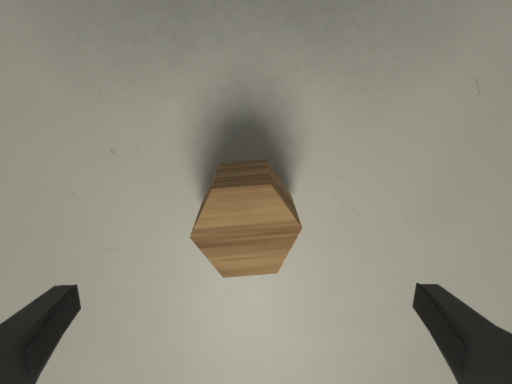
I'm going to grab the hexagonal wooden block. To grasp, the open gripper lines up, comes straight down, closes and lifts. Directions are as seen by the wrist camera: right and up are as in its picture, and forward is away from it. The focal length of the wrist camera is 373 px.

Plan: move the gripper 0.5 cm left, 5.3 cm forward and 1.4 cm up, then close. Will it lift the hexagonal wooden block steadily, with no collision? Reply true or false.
true

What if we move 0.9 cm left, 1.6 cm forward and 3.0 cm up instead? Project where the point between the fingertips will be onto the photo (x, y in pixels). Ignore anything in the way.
(224, 197)

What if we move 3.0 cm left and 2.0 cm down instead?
(152, 359)

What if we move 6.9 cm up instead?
(248, 75)

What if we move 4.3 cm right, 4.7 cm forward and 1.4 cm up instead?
(348, 233)

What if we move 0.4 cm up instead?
(248, 282)

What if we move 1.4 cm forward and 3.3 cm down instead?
(249, 377)

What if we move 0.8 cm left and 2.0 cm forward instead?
(226, 280)
